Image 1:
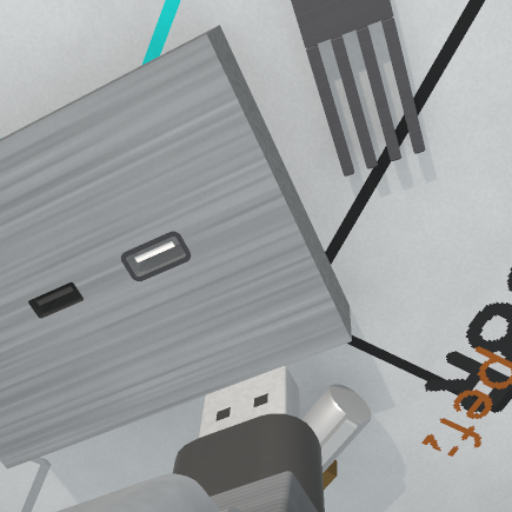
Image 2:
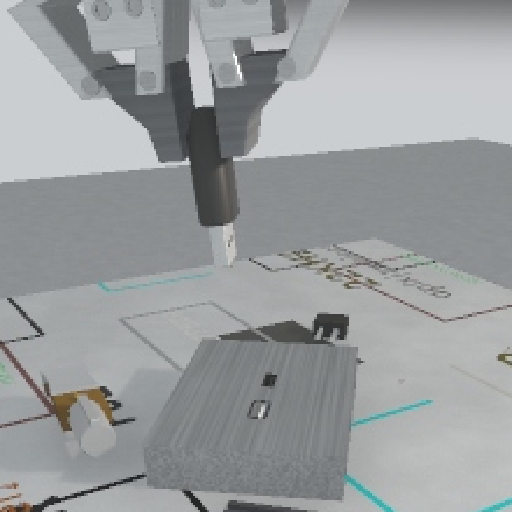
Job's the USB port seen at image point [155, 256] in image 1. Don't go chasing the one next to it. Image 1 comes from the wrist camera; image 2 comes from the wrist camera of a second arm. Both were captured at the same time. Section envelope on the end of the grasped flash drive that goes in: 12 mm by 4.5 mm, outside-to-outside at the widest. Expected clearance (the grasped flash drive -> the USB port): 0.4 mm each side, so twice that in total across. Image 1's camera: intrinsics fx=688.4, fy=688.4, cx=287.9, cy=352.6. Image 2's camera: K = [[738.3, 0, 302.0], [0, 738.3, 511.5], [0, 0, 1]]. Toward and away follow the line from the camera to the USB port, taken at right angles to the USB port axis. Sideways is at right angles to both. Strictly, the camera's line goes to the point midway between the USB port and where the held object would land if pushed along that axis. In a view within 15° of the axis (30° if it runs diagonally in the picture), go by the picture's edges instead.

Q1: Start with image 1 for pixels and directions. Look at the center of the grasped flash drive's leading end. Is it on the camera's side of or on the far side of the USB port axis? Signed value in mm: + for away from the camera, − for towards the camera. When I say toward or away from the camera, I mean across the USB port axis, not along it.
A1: -17
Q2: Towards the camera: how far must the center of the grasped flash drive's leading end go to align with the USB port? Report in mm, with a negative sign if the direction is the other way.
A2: -17
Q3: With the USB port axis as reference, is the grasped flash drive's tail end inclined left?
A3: No
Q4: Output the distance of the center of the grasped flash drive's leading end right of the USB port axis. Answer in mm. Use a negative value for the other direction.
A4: 22
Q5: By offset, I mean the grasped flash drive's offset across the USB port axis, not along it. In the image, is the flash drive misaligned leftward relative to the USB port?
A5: No
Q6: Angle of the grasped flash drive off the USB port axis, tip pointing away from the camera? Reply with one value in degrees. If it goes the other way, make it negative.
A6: -4
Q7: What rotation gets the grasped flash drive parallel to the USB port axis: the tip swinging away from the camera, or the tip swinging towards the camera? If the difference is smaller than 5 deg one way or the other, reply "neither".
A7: neither
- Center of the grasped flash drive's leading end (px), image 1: (252, 391)
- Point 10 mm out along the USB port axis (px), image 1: (145, 275)
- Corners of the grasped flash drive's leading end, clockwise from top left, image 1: (204, 394), (285, 364), (300, 388), (220, 417)
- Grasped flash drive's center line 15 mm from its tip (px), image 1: (246, 472)
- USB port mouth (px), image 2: (259, 409)
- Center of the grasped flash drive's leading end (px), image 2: (225, 260)
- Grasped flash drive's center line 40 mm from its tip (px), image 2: (204, 111)
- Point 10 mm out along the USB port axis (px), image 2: (258, 385)
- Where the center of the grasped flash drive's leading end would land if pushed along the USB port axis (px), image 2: (234, 444)
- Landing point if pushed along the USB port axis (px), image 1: (279, 226)
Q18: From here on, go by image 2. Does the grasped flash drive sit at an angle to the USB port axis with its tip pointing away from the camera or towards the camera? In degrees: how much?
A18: Towards, 1 deg
